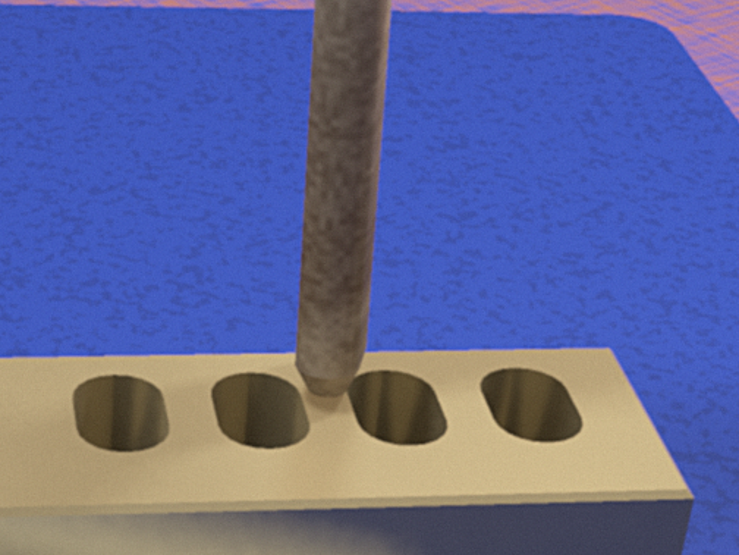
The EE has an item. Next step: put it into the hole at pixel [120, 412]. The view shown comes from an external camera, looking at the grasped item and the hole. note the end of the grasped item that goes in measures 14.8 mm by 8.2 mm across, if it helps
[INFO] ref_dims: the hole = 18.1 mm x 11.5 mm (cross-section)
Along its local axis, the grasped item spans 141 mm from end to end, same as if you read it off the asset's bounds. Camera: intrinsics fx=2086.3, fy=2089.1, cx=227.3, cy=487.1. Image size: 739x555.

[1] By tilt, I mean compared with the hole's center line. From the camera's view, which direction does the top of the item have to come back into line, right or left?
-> Right
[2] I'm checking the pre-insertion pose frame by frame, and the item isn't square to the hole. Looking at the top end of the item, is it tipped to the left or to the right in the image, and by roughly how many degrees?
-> To the left, about 1.7°
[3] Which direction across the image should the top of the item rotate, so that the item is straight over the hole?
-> Right
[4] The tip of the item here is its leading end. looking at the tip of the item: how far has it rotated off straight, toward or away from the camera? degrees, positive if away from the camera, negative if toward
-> -5.6°
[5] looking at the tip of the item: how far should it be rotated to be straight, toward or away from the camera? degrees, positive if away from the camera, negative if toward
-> +5.6°
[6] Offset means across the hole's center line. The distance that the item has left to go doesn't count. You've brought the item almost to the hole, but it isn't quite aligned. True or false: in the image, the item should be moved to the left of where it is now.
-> True
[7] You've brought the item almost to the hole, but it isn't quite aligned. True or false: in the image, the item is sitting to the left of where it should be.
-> False
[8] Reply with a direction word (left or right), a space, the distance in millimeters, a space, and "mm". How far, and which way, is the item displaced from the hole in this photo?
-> right 26 mm
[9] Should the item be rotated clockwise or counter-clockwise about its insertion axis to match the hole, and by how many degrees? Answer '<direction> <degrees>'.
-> counter-clockwise 19.0
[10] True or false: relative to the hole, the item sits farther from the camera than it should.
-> True
